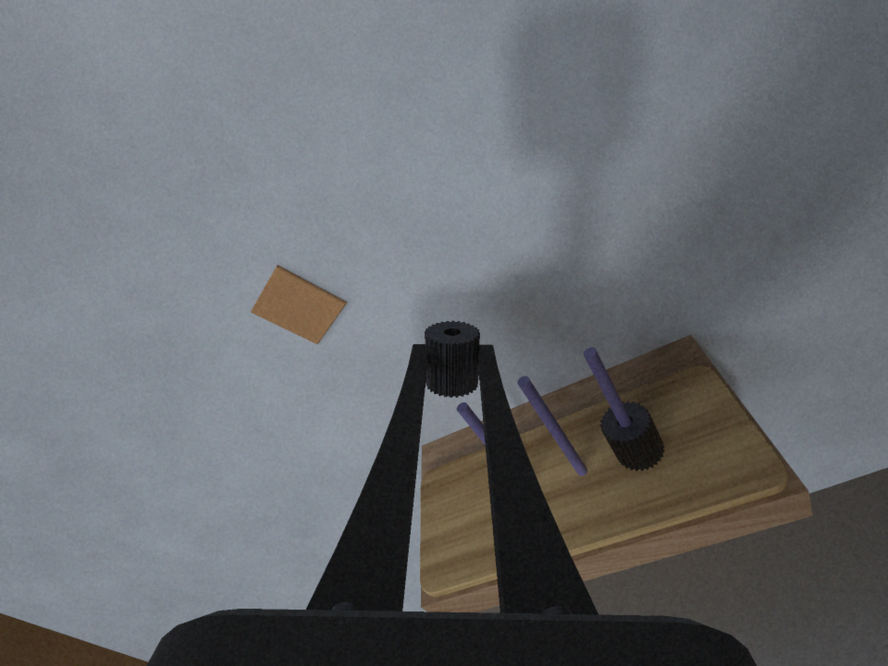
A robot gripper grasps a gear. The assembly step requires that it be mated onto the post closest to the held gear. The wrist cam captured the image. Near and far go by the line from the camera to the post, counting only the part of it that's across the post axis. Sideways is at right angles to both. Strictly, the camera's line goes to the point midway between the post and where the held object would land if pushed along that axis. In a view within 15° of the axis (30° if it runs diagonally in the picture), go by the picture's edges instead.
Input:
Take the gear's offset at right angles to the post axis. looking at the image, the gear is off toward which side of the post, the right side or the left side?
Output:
the right side
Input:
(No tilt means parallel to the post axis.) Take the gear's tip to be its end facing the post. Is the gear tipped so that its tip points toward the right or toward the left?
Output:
Its tip points toward the left.
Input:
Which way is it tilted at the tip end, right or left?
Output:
left
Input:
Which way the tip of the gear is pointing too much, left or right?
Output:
It points too much to the left.
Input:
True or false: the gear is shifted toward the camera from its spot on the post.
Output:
False
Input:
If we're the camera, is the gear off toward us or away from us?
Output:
away from us
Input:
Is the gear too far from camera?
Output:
Yes
